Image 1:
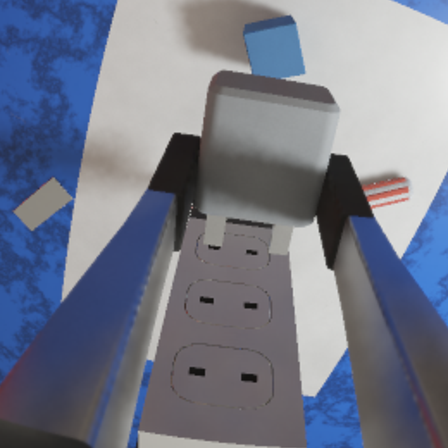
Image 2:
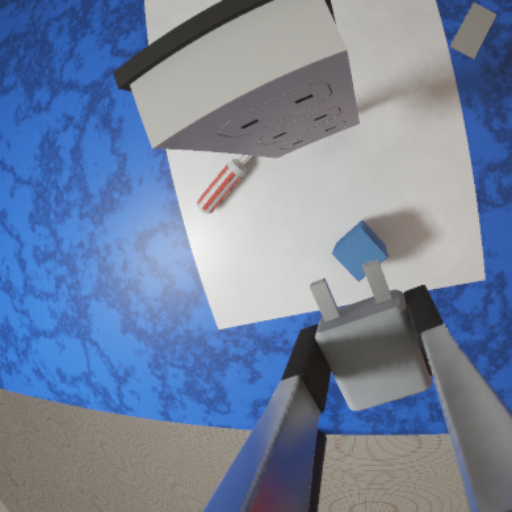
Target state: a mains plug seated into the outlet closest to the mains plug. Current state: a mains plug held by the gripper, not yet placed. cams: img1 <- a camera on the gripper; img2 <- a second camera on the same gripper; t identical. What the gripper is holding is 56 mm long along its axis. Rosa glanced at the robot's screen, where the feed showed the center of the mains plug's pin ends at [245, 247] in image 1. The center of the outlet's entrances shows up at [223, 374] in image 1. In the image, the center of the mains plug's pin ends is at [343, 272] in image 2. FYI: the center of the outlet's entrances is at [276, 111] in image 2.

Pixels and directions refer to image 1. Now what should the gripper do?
It's lined up and straight, so guide it straight in.
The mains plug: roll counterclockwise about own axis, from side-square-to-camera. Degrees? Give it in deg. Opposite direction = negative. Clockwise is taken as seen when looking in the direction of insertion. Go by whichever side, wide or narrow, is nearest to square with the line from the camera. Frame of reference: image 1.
4
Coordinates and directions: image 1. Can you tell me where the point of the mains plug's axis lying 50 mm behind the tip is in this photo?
[271, 106]
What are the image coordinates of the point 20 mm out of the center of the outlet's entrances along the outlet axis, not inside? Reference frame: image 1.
[228, 343]
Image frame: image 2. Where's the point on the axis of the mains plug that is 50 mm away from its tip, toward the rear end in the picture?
[385, 376]
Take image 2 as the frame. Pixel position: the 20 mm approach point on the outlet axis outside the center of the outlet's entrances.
[296, 158]
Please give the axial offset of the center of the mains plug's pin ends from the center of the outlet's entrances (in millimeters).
66.6 mm
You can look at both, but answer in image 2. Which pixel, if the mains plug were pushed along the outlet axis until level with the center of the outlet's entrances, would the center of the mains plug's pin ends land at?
[276, 111]
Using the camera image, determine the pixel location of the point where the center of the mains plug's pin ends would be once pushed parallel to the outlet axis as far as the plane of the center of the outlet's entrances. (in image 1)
[223, 374]
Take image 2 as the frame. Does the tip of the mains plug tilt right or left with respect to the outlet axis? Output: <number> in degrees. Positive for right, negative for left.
1
